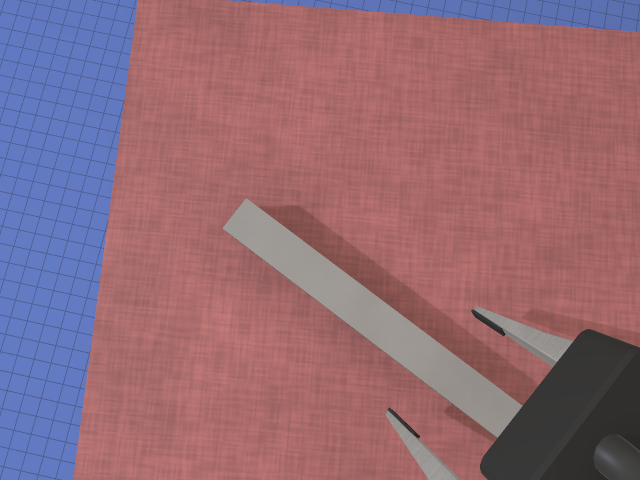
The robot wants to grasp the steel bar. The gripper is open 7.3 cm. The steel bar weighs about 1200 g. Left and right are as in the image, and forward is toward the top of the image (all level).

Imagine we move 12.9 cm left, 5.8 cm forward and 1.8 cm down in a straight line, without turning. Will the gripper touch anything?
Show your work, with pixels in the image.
Path of the gripper's tip: [432, 361] to [218, 264]
Height above the table: 3.2 cm to 1.4 cm
After 10.9 cm, a finger hits the steel bar at [324, 257].
Answer: Yes
